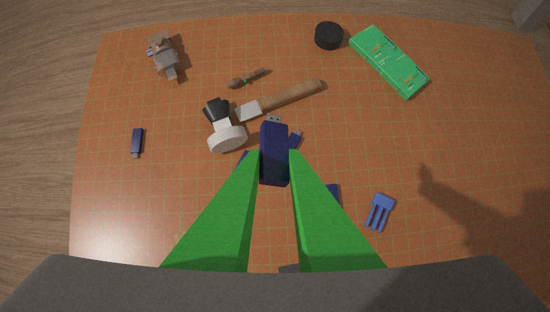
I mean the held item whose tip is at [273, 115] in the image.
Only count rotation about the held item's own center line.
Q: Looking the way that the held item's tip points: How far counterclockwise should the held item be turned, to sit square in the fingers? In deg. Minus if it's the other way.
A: 19
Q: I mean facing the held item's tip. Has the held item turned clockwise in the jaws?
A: no
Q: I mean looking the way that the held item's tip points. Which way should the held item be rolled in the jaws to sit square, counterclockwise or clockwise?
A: counterclockwise
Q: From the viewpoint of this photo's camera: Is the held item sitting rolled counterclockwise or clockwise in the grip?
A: clockwise
